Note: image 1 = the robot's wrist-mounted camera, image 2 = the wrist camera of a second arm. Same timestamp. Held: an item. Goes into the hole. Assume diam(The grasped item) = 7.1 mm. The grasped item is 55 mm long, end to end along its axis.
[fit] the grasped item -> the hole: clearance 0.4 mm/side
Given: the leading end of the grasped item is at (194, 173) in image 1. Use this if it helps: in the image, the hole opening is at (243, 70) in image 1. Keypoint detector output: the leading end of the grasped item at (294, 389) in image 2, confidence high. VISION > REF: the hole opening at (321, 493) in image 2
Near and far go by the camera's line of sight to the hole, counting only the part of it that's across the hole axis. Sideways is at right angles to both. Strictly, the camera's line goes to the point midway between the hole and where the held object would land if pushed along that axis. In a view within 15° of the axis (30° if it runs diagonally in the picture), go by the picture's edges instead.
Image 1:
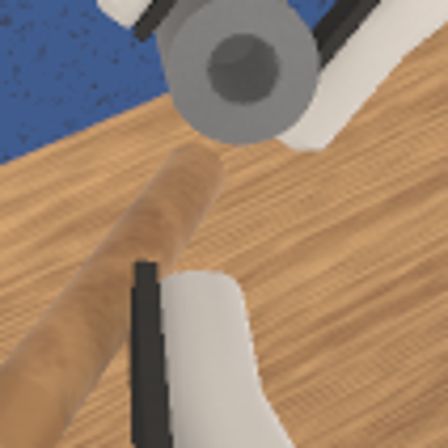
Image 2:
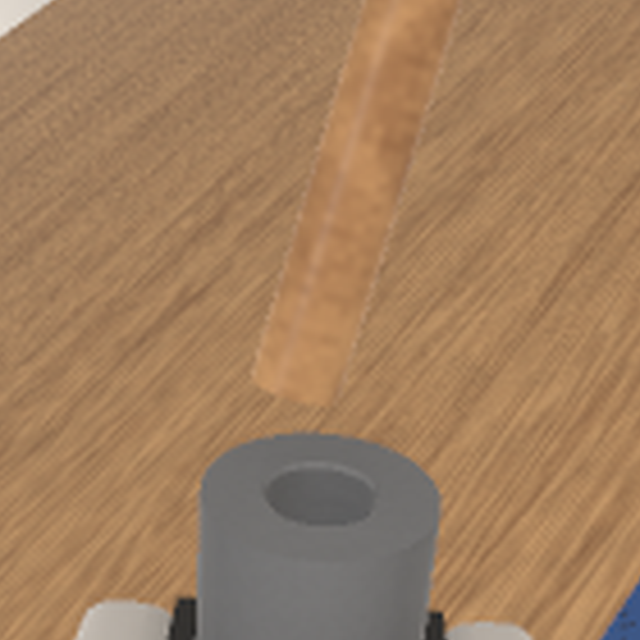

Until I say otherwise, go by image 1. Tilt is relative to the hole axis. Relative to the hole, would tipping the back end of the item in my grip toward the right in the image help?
Yes
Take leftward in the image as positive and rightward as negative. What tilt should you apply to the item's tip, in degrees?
18°
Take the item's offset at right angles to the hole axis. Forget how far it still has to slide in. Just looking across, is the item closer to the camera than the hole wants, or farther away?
farther away
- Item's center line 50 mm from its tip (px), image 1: (40, 387)
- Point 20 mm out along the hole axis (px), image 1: (266, 116)
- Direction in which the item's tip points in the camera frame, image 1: [0.30, -0.23, 0.93]
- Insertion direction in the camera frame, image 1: [-0.01, -0.17, 0.99]
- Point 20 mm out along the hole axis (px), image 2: (342, 230)
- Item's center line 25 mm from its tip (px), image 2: (388, 78)
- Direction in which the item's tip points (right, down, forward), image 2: [-0.29, 0.94, 0.19]
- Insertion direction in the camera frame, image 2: [-0.08, 0.90, 0.43]
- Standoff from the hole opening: 1.6 mm
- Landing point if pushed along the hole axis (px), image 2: (293, 407)
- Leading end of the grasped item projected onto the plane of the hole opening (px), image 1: (193, 169)
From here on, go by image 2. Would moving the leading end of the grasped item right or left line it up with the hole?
Right
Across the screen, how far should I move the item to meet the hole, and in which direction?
2.5 mm to the right
